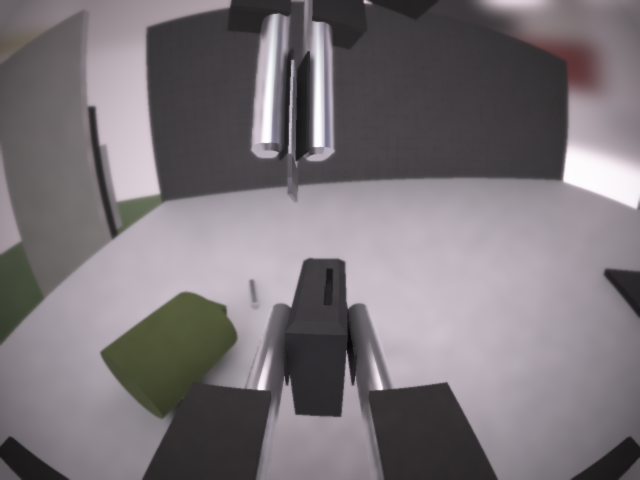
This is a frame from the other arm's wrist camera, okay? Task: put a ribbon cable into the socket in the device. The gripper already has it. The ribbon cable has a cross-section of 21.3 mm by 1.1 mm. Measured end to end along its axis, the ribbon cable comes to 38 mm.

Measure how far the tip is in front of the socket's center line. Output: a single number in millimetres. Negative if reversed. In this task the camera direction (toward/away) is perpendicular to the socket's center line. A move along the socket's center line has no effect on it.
0.5
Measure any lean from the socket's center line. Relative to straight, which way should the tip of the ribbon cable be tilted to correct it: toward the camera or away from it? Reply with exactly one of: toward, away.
away
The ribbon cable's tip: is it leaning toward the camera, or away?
toward
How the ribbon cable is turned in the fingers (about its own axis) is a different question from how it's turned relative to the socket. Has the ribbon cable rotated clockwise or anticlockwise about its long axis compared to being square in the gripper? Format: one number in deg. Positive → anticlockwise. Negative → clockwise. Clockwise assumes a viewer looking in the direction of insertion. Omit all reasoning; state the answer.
-19
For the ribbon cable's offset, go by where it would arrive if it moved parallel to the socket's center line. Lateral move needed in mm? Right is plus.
10.0 mm
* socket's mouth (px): (328, 284)
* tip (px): (293, 198)
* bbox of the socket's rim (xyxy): [324, 267, 332, 304]
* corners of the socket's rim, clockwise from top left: (327, 267), (332, 268), (331, 304), (324, 304)
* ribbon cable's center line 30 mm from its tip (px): (294, 100)
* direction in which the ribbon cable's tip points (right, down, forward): [0.00, 1.00, 0.04]
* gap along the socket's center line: 28.0 mm
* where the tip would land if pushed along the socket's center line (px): (297, 285)
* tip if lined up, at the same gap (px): (329, 197)
